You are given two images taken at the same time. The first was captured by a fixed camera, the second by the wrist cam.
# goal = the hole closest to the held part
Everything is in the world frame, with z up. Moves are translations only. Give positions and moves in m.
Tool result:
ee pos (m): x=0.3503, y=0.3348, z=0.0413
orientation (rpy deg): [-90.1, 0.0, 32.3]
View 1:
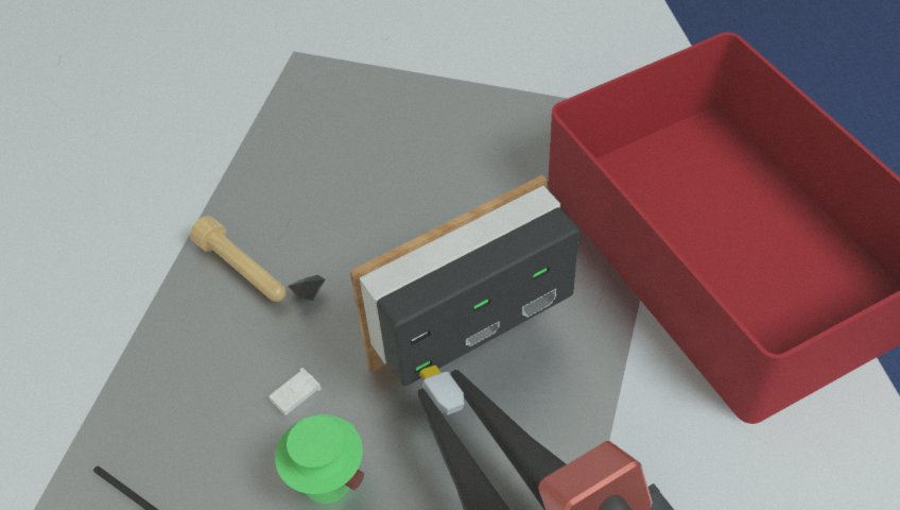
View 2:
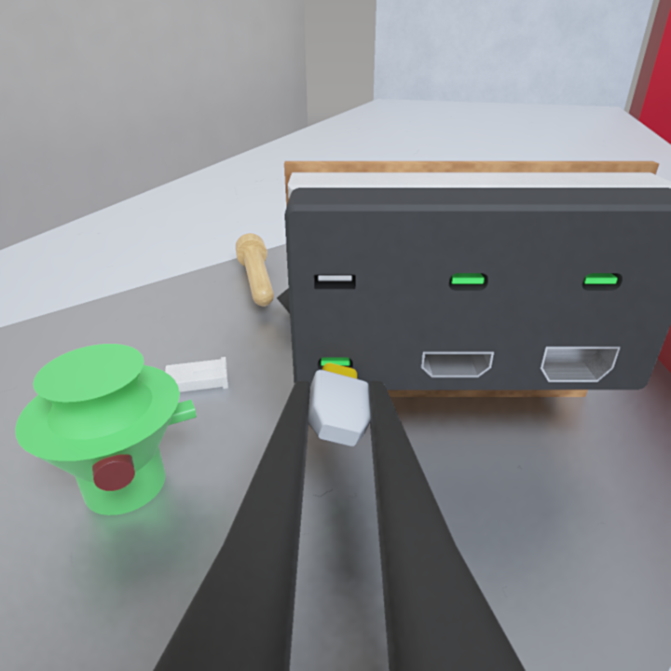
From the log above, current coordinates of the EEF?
x=0.3503, y=0.3348, z=0.0413
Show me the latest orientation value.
[-90.1, 0.0, 32.3]
